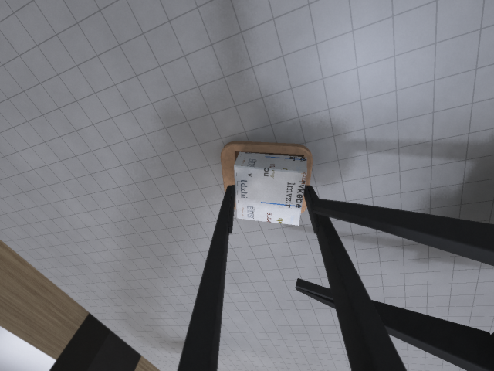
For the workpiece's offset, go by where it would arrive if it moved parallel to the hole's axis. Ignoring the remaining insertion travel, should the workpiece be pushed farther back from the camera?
Yes.
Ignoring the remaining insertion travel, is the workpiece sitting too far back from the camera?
No.
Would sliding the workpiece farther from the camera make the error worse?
No
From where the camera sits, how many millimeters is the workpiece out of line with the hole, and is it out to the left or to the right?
2.1 mm, to the right
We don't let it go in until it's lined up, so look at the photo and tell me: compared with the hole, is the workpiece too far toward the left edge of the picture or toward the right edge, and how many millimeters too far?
Toward the right edge, 2.1 mm
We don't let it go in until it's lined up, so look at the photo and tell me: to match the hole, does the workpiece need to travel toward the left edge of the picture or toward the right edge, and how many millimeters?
Toward the left edge, 2.1 mm
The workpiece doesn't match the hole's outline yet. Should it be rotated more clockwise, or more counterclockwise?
It should be rotated more counterclockwise.
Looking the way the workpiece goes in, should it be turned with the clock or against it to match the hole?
Against it
